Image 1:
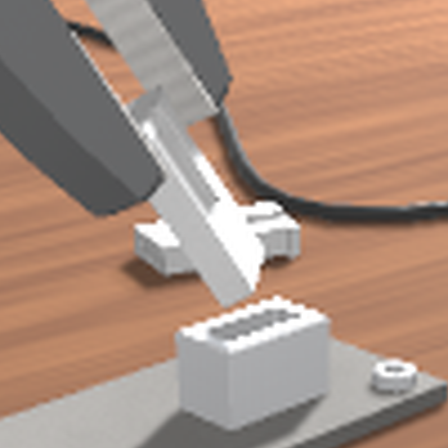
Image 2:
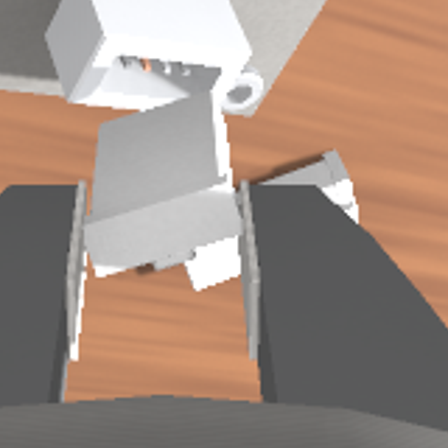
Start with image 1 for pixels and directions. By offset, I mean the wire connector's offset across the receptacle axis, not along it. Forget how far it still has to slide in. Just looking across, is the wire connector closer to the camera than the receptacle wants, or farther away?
closer
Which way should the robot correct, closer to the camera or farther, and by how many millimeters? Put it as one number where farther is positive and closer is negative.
+1.6 mm
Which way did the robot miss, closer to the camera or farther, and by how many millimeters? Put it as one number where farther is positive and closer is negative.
-1.6 mm
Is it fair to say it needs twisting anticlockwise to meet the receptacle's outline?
No
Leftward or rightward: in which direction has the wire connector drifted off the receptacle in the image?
Leftward
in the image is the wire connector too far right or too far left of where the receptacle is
too far left
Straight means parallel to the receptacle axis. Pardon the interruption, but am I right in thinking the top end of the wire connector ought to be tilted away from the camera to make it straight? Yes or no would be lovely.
Yes
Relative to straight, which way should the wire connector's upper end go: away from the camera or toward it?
Its upper end should go away from the camera.
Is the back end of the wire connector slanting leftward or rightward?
It slants leftward.
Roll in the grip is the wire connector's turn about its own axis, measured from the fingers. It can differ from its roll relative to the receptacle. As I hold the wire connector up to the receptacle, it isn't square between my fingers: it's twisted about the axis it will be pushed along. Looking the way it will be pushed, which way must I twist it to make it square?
Clockwise
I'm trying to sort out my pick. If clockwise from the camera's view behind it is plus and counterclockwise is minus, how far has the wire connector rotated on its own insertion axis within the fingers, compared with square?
-18°
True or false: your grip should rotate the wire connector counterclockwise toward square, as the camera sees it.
False
